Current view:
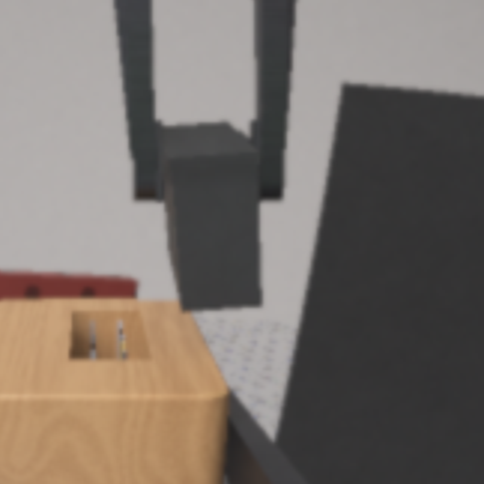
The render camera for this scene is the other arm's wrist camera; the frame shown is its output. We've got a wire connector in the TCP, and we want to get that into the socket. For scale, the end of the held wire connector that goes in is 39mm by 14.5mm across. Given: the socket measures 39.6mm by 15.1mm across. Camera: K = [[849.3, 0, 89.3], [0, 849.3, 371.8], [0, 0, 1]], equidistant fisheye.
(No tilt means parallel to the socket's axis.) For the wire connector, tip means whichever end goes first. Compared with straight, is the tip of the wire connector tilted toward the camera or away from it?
The tip is tilted 7° away from the camera.
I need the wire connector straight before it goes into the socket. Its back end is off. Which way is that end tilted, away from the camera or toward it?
Toward the camera.
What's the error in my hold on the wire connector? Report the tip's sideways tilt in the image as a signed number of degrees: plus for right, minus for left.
5°
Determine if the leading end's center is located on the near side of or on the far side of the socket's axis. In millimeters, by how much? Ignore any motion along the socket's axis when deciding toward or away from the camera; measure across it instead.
Hard to tell from this view: probably between 9 mm to the near side and 2 mm to the far side. A closer look or another angle would help.
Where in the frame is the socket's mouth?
(108, 332)
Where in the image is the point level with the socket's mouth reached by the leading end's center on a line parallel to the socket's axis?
(208, 335)
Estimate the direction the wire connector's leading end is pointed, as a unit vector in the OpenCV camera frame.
[0.10, 0.91, 0.40]
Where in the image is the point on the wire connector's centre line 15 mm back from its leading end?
(206, 202)
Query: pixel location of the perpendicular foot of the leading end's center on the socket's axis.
(108, 273)
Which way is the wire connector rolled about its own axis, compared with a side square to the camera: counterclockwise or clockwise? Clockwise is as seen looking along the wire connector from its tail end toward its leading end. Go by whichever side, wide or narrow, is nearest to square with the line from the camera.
Counterclockwise
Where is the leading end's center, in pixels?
(210, 276)
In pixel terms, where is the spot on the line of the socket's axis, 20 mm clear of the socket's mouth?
(108, 234)
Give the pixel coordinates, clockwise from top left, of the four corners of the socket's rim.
(72, 310), (139, 310), (152, 359), (68, 359)
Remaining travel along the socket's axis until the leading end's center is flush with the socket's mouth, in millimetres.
12 mm
